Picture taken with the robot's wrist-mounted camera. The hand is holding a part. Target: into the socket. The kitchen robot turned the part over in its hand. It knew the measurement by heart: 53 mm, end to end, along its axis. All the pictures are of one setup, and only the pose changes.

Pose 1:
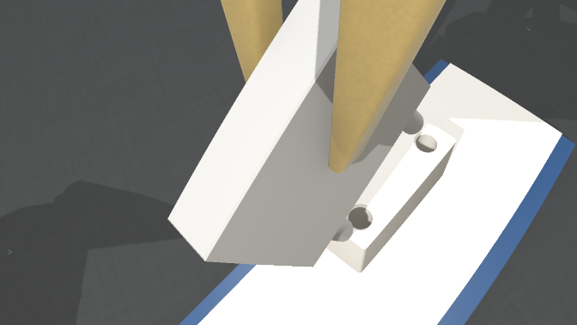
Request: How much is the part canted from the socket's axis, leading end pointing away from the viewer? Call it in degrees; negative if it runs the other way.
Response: 25
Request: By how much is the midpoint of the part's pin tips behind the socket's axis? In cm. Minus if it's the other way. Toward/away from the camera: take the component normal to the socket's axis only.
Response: -0.87
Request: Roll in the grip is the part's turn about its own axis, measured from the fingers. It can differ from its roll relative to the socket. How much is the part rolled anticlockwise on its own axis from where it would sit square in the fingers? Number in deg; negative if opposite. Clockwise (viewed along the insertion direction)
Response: 1
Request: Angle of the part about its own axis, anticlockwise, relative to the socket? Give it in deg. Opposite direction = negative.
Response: -2
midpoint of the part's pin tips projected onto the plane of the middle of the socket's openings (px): [374, 199]
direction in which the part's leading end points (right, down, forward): [0.52, 0.17, 0.84]
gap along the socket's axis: 1.22 cm

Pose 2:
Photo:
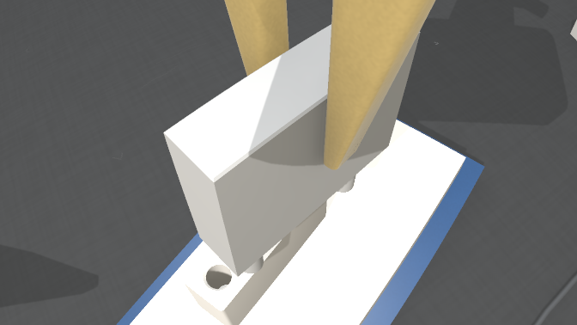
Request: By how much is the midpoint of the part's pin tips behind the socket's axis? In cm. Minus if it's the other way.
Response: -0.16
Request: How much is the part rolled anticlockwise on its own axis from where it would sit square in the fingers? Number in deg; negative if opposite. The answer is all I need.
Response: -3
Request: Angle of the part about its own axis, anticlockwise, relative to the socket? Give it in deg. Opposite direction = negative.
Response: -9
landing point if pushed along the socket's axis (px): [299, 229]
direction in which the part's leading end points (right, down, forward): [-0.03, 0.53, 0.85]
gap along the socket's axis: 0.44 cm
